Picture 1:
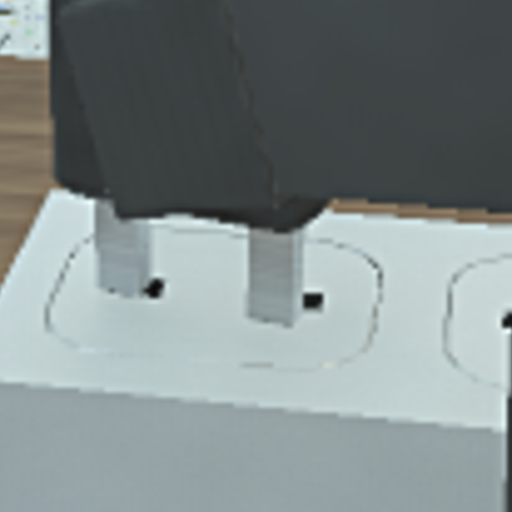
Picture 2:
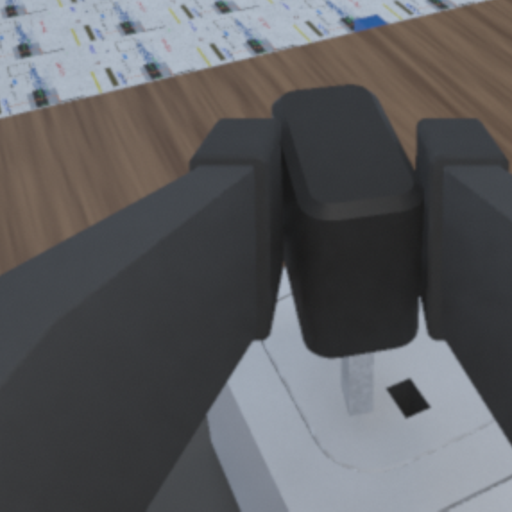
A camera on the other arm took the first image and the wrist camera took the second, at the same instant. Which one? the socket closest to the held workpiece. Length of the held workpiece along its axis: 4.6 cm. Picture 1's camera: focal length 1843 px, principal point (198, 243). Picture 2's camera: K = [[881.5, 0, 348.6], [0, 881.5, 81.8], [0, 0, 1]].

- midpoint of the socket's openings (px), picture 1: (216, 293)
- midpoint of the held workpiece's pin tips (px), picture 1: (198, 303)
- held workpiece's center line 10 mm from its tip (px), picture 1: (198, 236)
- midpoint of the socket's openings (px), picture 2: (378, 354)
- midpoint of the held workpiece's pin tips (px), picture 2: (343, 353)
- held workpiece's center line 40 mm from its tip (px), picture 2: (342, 168)
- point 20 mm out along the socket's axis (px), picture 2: (376, 271)
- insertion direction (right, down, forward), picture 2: [0.03, 0.86, 0.50]
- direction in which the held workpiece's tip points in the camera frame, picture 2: [0.00, 0.88, 0.48]
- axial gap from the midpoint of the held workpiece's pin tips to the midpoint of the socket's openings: 2.0 mm
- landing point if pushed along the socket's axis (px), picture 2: (343, 361)
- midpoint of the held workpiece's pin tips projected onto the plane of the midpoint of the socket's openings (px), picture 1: (198, 315)
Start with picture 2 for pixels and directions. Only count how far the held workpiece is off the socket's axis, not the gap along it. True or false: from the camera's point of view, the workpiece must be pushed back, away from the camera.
True
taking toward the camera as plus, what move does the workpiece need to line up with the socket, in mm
-1.4 mm
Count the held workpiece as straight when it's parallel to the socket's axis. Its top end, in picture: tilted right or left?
right
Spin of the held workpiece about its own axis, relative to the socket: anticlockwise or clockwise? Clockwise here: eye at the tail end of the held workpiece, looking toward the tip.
clockwise
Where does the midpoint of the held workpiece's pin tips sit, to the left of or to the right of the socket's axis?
left
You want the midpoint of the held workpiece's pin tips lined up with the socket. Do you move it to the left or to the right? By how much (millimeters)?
right, 6.3 mm
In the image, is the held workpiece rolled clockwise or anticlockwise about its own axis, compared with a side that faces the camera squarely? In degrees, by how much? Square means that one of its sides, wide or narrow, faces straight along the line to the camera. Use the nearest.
anticlockwise, 12.0 degrees
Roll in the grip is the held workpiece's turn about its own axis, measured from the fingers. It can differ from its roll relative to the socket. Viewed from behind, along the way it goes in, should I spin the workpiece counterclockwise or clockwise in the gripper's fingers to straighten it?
clockwise
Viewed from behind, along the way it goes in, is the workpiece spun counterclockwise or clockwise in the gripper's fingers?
counterclockwise
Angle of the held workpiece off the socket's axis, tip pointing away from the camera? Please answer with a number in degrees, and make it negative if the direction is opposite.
-1.6
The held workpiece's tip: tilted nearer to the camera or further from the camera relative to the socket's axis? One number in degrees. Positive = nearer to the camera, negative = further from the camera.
1.6
